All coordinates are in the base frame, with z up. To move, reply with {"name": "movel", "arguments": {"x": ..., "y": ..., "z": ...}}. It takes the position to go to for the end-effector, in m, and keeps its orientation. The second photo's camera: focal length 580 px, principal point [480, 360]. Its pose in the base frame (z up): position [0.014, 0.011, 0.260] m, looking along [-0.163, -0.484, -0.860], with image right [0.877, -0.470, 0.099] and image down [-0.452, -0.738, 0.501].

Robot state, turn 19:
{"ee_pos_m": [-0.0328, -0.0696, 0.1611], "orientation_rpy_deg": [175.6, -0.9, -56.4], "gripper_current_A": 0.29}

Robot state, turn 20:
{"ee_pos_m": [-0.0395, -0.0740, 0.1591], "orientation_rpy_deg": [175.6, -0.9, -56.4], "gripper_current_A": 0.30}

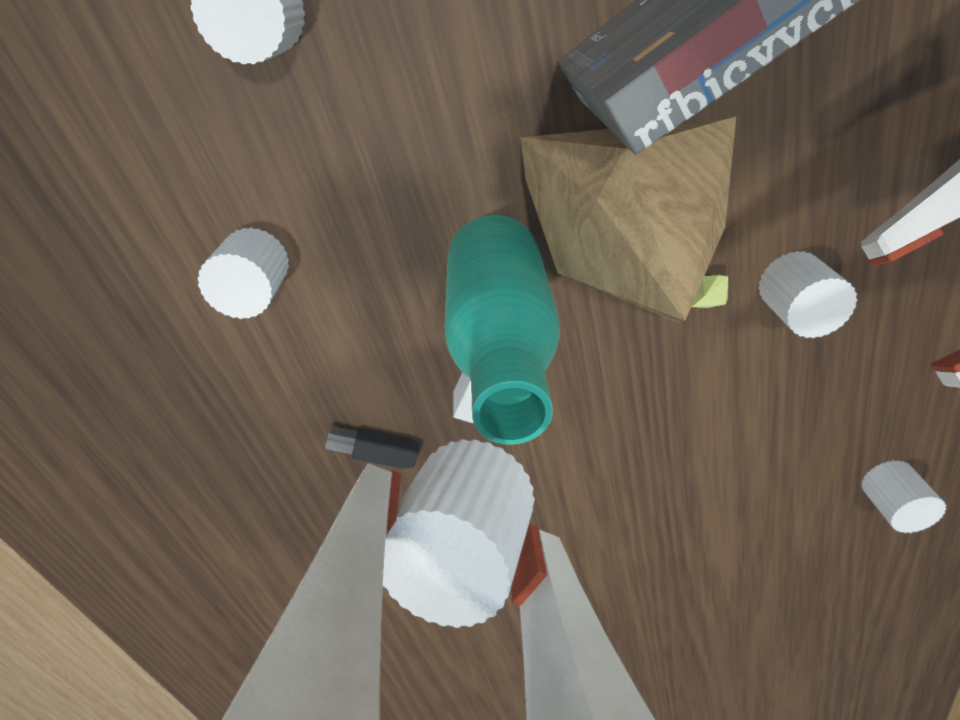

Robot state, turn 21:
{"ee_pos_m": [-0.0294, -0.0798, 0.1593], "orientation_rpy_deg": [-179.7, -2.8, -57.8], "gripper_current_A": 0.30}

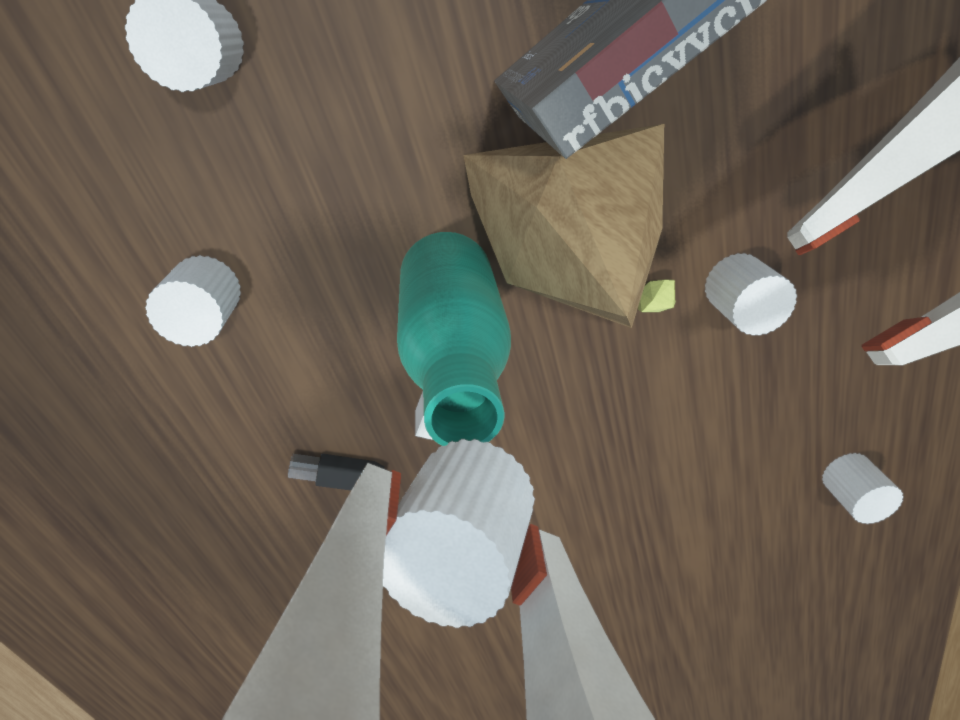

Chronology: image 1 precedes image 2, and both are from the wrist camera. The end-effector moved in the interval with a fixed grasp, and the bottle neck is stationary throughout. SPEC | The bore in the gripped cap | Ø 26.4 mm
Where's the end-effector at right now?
[-0.0294, -0.0798, 0.1593]
